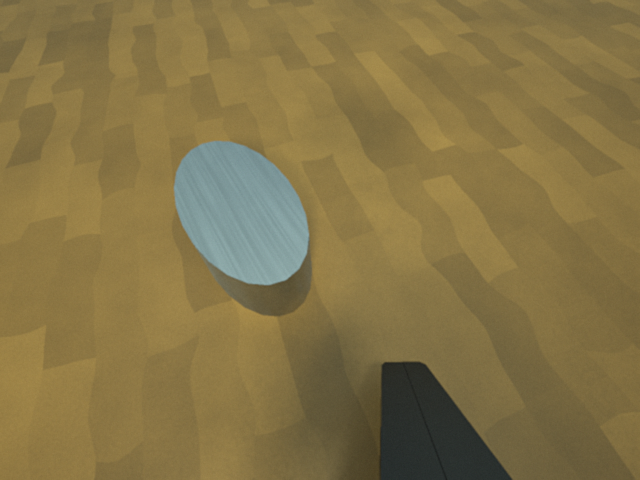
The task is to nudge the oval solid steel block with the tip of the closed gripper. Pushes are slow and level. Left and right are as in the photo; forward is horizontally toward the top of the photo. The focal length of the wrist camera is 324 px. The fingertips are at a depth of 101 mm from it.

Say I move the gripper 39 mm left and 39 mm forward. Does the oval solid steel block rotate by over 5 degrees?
No.
